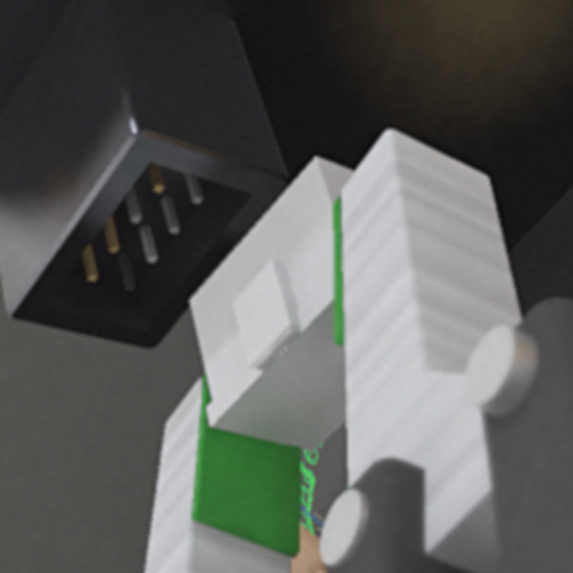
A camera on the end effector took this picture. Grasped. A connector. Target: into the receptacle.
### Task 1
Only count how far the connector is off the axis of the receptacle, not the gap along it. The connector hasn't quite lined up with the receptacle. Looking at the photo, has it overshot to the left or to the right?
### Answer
It has overshot to the right.
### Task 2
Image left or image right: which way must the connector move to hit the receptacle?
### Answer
Image left
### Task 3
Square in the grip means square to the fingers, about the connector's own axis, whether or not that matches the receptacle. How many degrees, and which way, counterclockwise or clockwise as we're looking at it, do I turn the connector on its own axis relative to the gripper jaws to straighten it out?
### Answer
5 degrees counterclockwise
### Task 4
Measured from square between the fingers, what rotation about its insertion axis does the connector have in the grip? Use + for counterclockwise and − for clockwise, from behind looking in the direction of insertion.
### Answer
-5°
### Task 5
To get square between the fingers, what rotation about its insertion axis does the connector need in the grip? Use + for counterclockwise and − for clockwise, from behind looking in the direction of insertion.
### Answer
5°
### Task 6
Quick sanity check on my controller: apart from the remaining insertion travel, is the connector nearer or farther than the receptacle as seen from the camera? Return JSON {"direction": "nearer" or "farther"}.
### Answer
{"direction": "nearer"}
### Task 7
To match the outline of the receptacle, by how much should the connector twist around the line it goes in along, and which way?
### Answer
Anticlockwise, 2°.
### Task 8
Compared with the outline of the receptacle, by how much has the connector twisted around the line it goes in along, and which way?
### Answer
Clockwise, 2°.
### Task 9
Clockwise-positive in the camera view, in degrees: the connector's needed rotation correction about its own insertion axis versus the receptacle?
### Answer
-2°
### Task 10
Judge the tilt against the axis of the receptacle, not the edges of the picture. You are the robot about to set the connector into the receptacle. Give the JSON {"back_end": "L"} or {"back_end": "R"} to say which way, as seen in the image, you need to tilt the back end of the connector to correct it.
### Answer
{"back_end": "R"}
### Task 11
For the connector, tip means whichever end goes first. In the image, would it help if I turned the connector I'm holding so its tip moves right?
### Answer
No
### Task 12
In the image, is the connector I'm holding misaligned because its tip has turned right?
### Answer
Yes
